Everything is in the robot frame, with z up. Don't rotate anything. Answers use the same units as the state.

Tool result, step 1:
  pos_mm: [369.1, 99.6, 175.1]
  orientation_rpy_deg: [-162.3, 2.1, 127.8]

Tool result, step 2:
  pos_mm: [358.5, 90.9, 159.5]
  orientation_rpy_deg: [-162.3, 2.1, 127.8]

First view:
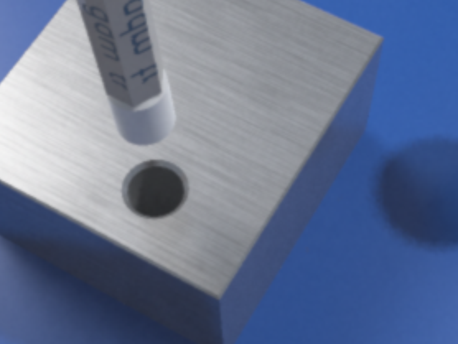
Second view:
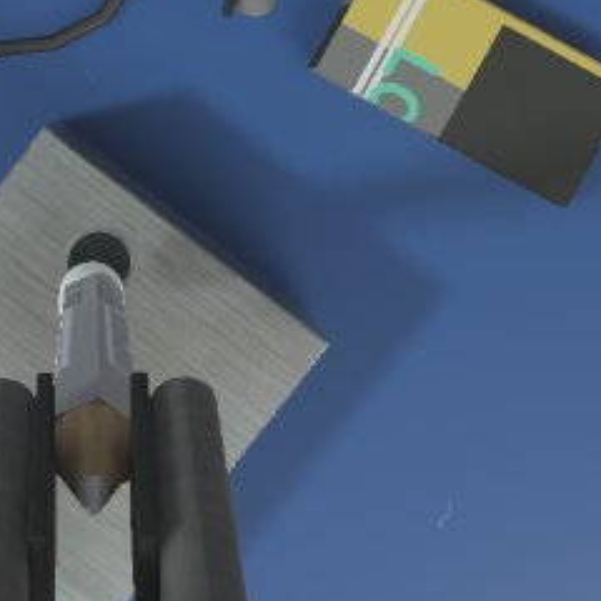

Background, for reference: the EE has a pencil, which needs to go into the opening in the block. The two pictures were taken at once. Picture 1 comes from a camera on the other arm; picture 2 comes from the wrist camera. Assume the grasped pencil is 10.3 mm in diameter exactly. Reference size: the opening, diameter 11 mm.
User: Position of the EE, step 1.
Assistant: [369.1, 99.6, 175.1]
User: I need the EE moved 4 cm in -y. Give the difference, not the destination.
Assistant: [0.0, -40.0, 0.0]
